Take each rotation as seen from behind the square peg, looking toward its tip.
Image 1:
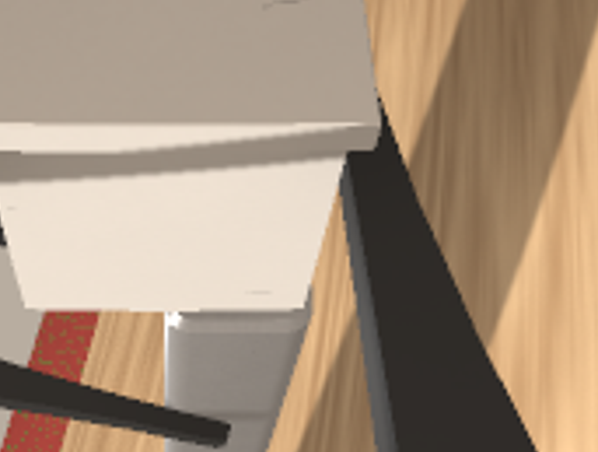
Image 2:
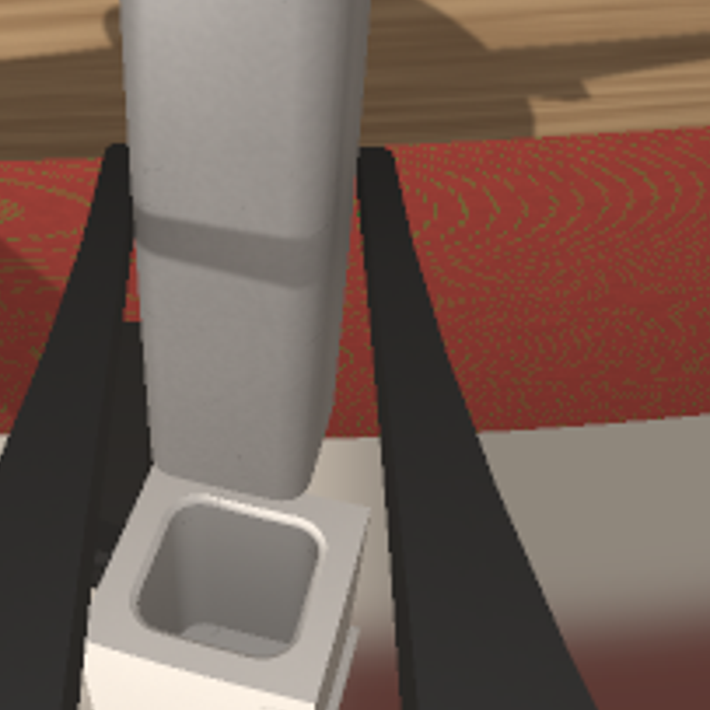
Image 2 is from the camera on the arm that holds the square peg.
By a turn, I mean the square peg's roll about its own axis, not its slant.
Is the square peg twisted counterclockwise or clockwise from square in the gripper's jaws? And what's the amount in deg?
15° clockwise
